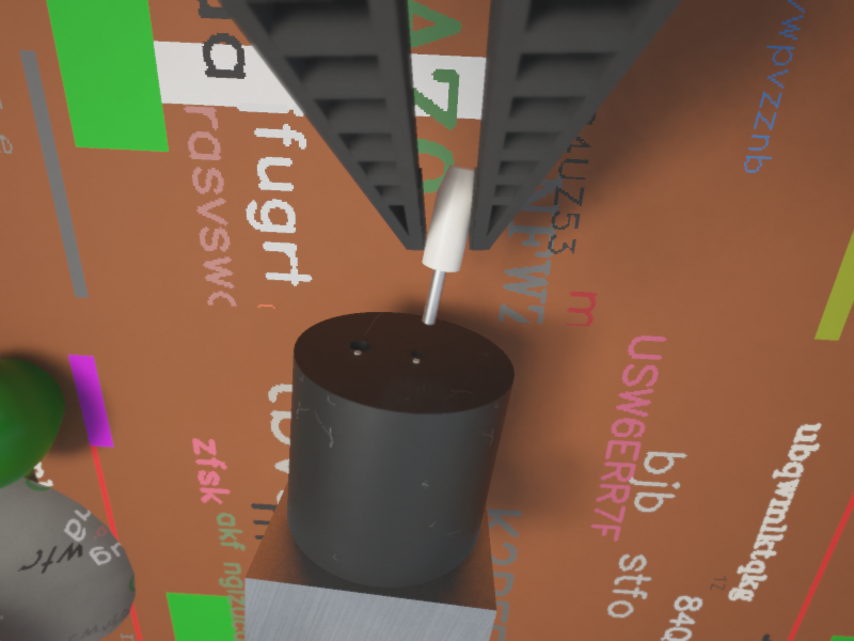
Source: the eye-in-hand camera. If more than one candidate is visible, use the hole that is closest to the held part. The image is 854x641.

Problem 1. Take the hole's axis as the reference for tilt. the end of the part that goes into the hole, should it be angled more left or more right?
right
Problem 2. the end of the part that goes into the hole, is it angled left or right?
left
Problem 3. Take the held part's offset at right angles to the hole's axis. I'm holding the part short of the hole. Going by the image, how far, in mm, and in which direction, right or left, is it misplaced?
1.9 mm, right
